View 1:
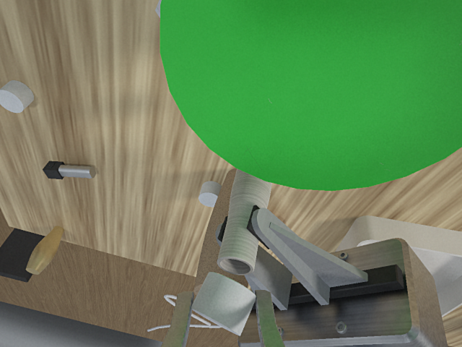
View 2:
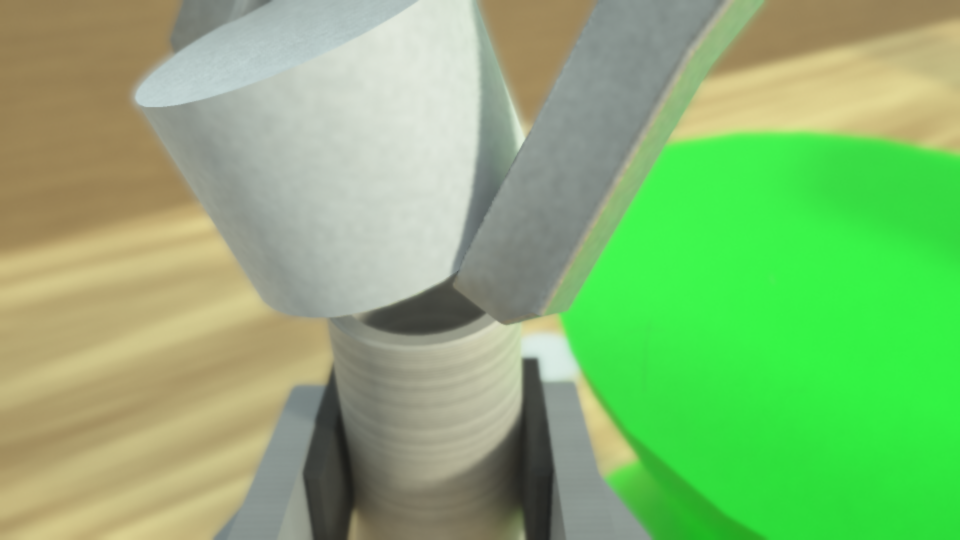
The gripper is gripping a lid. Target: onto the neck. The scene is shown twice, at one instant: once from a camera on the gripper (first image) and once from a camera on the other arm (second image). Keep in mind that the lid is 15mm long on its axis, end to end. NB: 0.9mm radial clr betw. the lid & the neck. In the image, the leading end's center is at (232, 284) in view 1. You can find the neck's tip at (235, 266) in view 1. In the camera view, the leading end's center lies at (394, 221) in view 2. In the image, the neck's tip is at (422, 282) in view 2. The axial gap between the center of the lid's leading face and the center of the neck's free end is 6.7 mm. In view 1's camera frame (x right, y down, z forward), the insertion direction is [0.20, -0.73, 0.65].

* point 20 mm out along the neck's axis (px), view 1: (224, 316)
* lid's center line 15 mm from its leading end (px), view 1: (215, 321)
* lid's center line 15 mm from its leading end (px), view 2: (297, 21)
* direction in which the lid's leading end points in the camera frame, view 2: [0.34, 0.78, 0.52]
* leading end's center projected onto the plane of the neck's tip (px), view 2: (402, 296)
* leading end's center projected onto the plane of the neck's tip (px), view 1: (235, 269)

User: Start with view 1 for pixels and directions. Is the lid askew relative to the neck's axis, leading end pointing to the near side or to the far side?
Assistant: near side

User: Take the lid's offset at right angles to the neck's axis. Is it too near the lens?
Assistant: No

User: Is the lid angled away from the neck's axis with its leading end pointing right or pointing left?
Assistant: right

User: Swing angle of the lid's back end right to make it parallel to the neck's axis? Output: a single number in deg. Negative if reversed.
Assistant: 14
